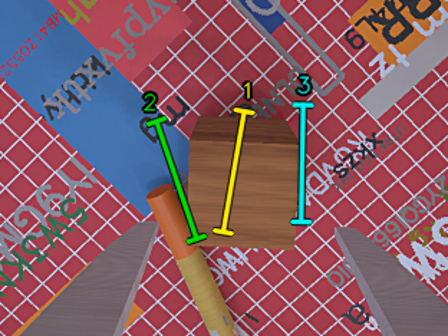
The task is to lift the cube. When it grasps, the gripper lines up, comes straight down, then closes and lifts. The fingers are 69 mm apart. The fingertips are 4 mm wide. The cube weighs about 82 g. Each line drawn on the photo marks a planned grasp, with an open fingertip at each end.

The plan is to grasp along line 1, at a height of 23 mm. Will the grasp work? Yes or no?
Yes
